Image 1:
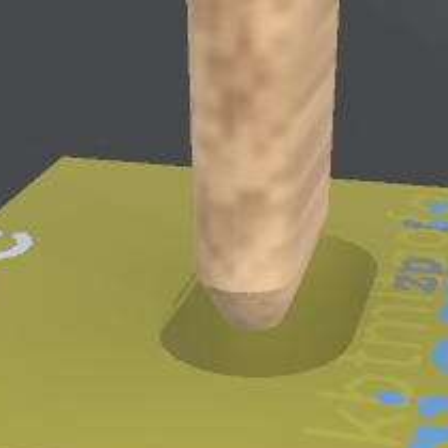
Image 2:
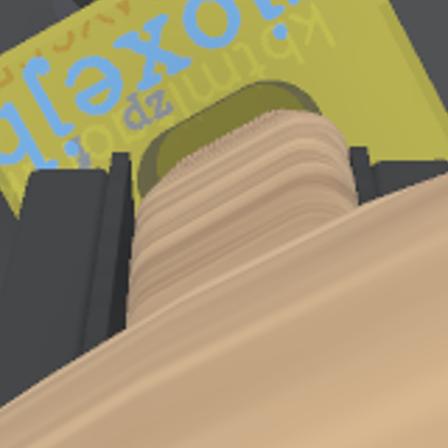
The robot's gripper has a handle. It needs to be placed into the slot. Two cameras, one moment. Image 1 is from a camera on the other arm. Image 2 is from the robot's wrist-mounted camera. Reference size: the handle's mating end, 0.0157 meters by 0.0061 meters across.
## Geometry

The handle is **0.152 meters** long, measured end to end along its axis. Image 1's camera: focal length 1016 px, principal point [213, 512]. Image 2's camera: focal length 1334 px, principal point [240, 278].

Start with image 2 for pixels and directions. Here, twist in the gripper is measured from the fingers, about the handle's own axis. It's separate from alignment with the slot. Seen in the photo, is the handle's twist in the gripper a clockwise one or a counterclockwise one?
It's a counterclockwise twist.
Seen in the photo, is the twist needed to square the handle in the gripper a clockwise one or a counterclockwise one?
It's a clockwise twist.
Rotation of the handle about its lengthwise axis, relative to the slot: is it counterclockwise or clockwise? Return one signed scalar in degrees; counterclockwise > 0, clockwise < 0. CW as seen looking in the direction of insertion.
0.0
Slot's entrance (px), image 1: [273, 295]
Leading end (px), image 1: [264, 297]
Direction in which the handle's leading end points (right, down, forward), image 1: [0.02, 0.79, 0.61]
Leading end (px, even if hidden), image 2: [239, 158]
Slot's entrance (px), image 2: [231, 158]
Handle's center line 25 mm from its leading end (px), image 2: [240, 170]
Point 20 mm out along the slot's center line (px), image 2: [230, 167]
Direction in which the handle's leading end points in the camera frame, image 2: [0.00, -0.13, 0.99]
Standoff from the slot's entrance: 0.2 mm
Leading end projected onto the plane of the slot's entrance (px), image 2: [239, 158]
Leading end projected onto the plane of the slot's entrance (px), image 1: [264, 299]
